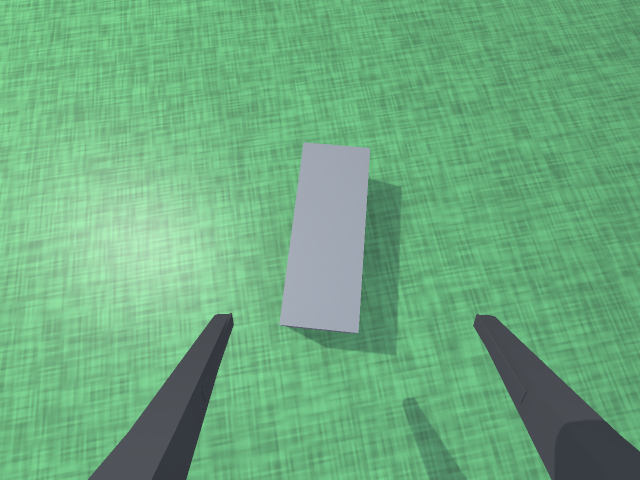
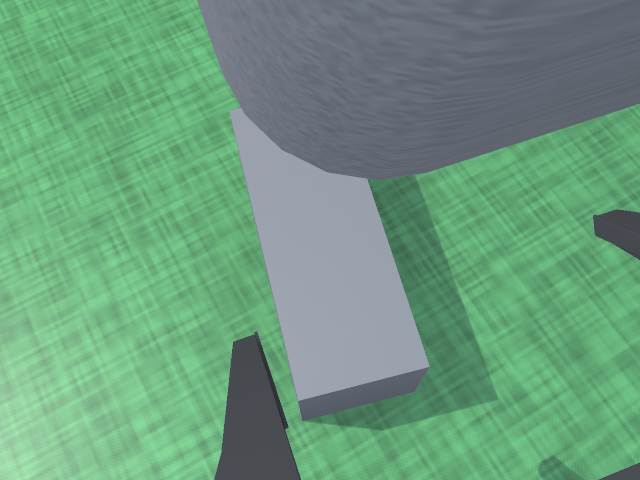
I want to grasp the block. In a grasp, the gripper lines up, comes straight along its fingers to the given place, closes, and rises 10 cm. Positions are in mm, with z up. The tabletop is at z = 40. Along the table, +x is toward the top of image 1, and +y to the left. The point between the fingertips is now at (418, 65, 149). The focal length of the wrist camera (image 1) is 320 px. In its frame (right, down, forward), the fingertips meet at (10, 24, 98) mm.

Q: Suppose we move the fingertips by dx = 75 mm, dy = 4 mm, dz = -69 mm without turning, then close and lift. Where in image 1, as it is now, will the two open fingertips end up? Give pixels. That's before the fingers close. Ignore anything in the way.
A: (267, 191) and (395, 191)

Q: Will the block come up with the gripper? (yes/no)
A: no
